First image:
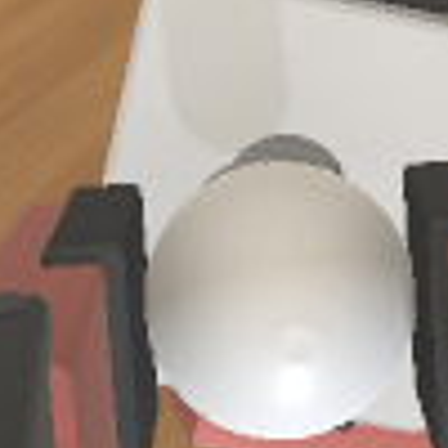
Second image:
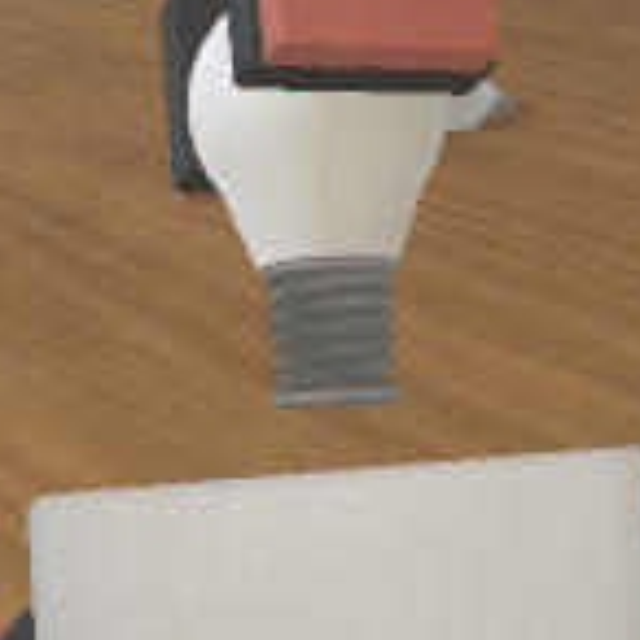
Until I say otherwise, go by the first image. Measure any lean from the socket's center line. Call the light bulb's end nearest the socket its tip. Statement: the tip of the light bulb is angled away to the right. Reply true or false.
false

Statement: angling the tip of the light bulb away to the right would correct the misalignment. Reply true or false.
true

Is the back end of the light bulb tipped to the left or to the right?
right

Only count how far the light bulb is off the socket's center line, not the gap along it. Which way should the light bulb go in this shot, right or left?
It should go right.
